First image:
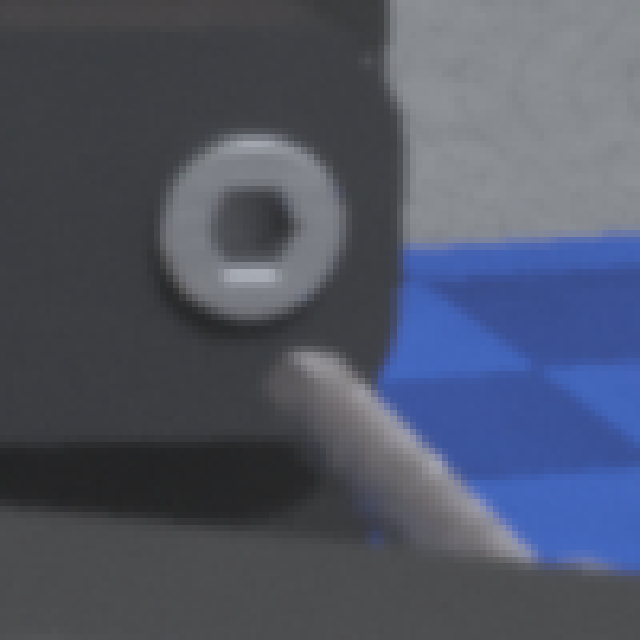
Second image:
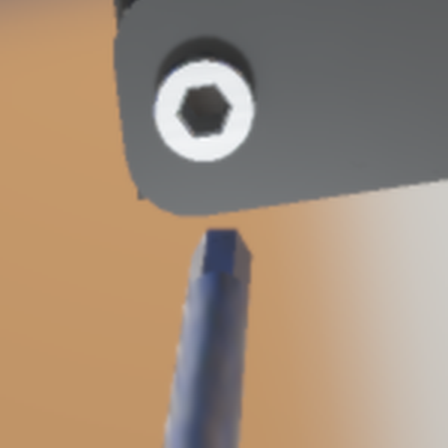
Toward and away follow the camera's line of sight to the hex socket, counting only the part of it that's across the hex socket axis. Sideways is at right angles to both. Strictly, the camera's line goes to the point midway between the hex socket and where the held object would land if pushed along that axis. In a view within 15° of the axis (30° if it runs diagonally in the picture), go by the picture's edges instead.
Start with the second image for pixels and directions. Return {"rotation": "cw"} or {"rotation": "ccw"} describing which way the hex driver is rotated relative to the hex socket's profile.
{"rotation": "cw"}
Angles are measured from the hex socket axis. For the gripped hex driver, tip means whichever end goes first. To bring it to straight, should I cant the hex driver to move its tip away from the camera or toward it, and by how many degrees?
Tip away from the camera, 5°
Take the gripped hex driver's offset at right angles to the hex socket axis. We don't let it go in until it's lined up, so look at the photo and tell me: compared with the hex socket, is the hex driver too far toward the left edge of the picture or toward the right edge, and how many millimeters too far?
Toward the right edge, 4.2 mm
